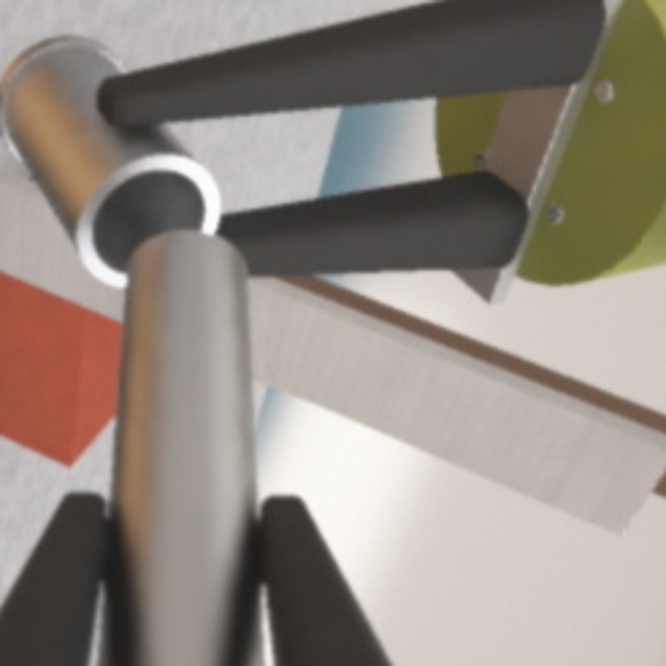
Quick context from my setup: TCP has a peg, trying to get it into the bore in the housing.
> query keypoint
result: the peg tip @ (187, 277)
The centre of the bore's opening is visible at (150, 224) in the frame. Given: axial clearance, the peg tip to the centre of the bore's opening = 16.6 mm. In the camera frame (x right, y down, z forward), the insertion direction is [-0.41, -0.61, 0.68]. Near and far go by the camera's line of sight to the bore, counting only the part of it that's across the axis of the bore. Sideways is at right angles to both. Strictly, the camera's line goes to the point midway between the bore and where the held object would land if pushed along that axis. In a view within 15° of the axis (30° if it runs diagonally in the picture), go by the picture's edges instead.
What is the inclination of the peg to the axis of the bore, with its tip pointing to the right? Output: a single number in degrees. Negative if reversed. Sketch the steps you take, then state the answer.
Tip at (187, 277)
50 mm back along its center line: (183, 496)
If it were straight, that would be at (316, 457)
The difference has a component of 130.0 px to the left
At about 6.49 px/mm, that's 130.0 / 6.49 = 20.0 mm
Its rear end leans asin(20.0 / 50) = 24° that way, so its tip points to the right
Final answer: 24

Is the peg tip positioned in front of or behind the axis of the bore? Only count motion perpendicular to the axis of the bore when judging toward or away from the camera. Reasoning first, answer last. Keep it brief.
Tip at (187, 277), bore at (150, 224)
Gap along the axis ≈ 16.6 mm
Pushed straight in, it lands at (153, 231)
Its miss has a component of 7.5 px away from the viewer
Scale that way ≈ 3.94 px/mm
Offset = 7.5 / 3.94 = 1.9 mm
Final answer: Behind
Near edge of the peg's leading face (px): (159, 234)
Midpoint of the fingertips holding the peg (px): (183, 521)
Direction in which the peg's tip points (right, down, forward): [0.00, -0.73, 0.68]
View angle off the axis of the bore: 39 deg
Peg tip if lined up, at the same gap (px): (183, 270)
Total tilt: 25 deg
